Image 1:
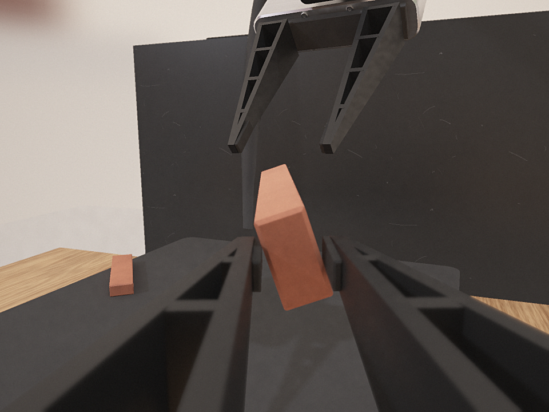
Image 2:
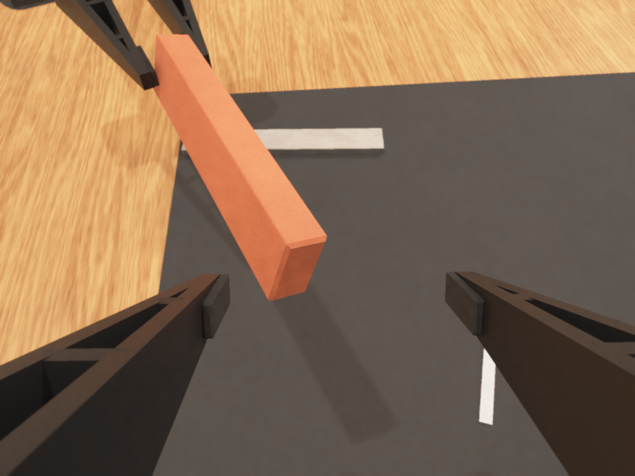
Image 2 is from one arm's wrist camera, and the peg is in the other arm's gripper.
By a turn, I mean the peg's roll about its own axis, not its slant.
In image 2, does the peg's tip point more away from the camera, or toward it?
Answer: Toward

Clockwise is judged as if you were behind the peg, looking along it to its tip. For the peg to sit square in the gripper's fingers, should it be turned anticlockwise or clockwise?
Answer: Clockwise
